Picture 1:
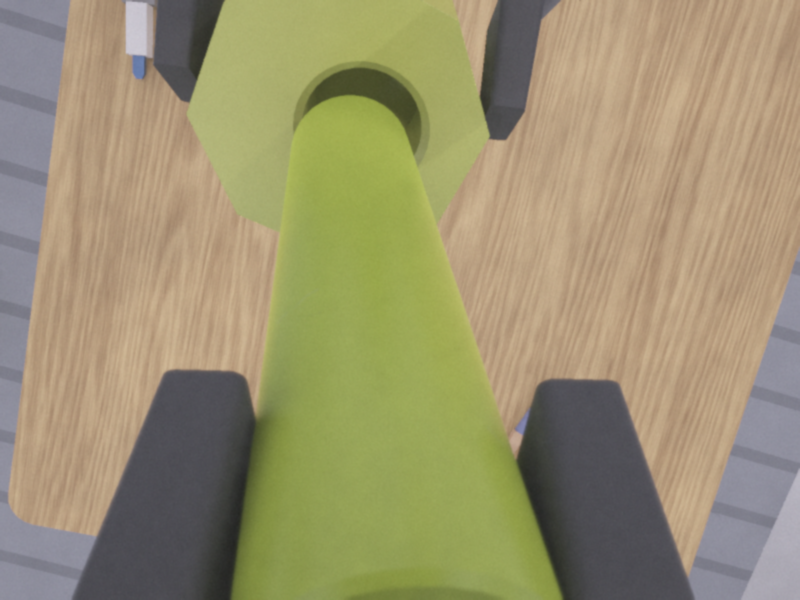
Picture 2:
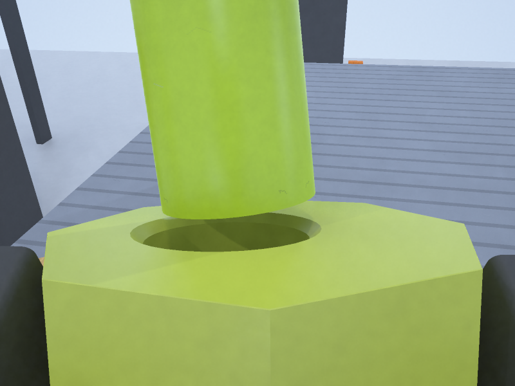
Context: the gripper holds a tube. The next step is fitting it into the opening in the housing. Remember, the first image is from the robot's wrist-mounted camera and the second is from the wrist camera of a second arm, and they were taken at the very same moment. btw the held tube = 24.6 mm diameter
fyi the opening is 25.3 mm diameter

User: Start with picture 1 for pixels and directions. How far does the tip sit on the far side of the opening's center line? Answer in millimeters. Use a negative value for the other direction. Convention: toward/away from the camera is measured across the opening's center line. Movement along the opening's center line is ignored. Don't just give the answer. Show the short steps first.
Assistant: Picture 1: tip at (350, 155), opening at (361, 131)
Picture 2: tip at (238, 199), opening at (226, 227)
Let g be the gap along the axis, d the offset away from picture 1's camera, and s the offset to the right in picture 1
s ≈ -1.4 mm
In picture 1 it looks 5.1 mm out along the axis: 0.34 g + 0.94 d + 0.01 s = 5.1
In picture 2 it looks 4.5 mm out along the axis: 0.98 g + 0.2 d + 0.03 s = 4.5
Solving: g = 3.8 mm, d = 4.1 mm
=> +4.1

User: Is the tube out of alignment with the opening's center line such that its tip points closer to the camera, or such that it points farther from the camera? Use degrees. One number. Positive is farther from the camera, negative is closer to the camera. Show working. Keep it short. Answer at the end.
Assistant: If it were straight, the tube would be seen about 22° from end-on
It's seen about 19° from end-on
Its back end leans 22 - 19 = 3° closer to the camera, so its tip points farther from the camera
=> +3

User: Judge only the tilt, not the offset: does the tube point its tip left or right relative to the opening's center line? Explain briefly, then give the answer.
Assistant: Tip at (350, 155)
50 mm back along its center line: (361, 268)
If it were straight, that would be at (328, 282)
The difference has a component of 30.5 px right
At about 6.86 px/mm, that's 30.5 / 6.86 = 4.4 mm
Its back end leans asin(4.4 / 50) = 5° that way, so its tip points left
=> Left
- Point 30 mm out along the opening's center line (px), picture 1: (352, 191)
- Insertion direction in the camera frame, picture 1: [0.01, -0.55, 0.84]
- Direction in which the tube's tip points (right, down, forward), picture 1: [-0.09, -0.51, 0.86]
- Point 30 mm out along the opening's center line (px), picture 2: (221, 24)
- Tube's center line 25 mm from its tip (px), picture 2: (219, 38)
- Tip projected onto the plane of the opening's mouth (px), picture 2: (239, 222)
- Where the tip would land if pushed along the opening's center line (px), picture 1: (351, 148)

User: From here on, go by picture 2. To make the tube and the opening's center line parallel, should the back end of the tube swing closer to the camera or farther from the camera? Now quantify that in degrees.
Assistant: Farther, 3°
